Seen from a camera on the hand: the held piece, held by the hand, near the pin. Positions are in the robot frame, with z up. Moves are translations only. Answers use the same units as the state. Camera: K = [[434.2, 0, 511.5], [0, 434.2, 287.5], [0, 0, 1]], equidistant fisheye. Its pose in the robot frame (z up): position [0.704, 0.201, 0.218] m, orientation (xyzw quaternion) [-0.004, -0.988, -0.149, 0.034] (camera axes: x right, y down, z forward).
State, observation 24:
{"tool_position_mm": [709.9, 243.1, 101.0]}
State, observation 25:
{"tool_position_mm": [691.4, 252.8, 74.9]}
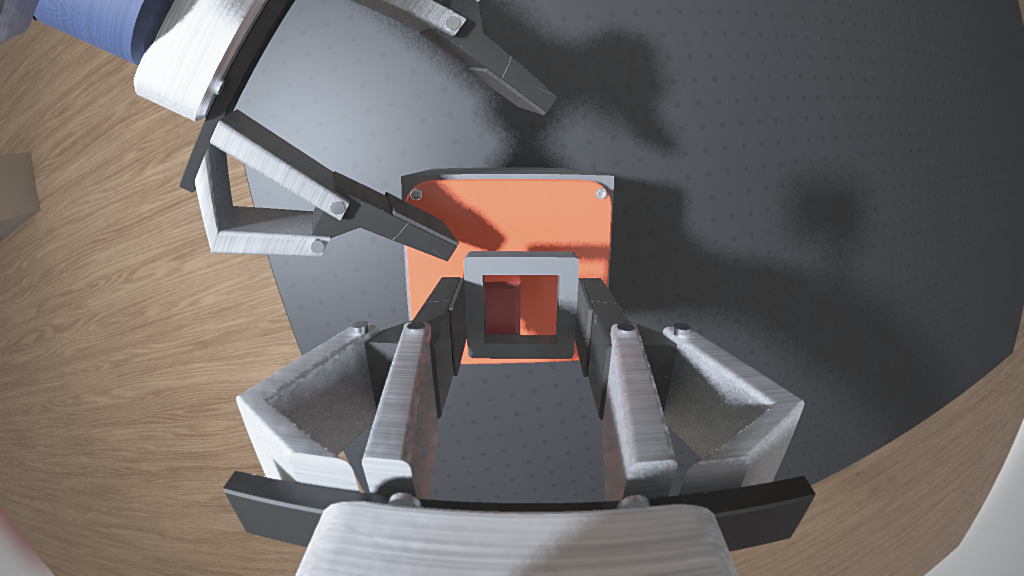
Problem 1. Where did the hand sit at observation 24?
[709.9, 243.1, 101.0]
